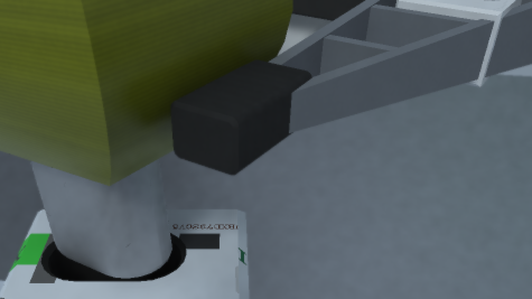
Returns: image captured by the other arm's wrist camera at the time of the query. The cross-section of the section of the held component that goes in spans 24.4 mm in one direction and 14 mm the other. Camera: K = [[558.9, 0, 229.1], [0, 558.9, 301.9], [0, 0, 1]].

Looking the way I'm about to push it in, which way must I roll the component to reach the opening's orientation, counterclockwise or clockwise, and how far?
Counterclockwise, 36°.
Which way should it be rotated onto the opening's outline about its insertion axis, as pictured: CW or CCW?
CCW
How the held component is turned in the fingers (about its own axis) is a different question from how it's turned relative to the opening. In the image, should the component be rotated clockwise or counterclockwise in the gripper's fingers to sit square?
counterclockwise
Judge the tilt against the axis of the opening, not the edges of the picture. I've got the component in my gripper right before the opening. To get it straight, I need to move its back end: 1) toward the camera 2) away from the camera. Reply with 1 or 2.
1
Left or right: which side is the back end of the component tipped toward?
Left
